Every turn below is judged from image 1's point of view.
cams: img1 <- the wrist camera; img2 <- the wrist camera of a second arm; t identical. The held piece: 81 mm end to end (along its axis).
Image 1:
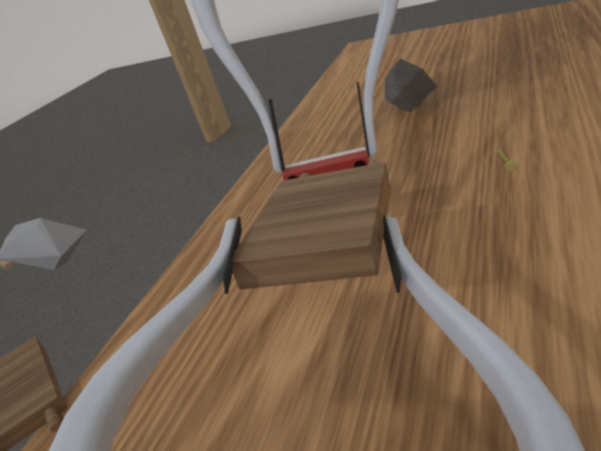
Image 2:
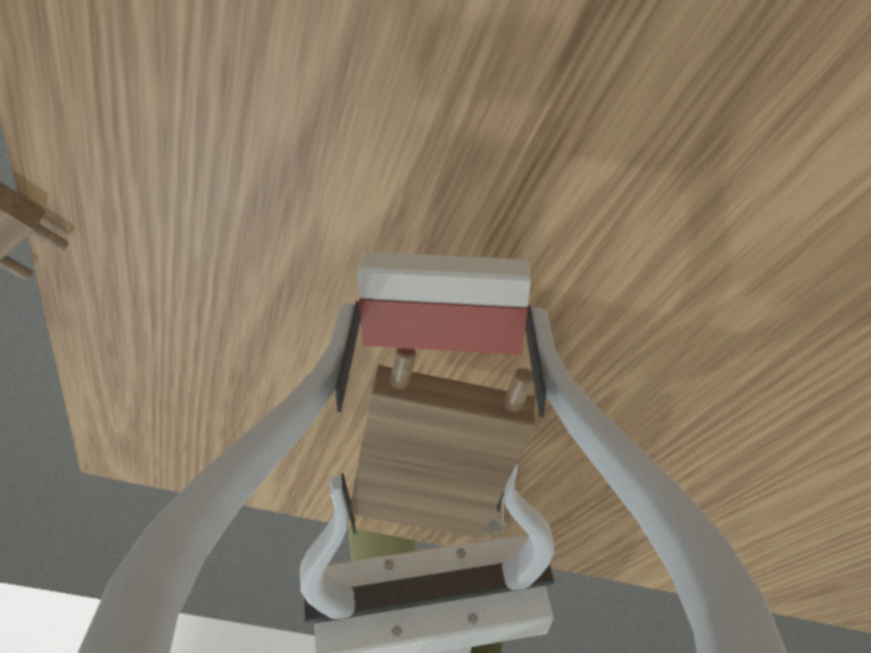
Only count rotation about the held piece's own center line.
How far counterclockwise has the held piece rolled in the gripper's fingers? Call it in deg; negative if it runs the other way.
15

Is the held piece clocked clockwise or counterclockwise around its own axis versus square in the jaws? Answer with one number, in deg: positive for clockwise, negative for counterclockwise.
-15

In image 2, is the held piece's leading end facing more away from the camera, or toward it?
Toward
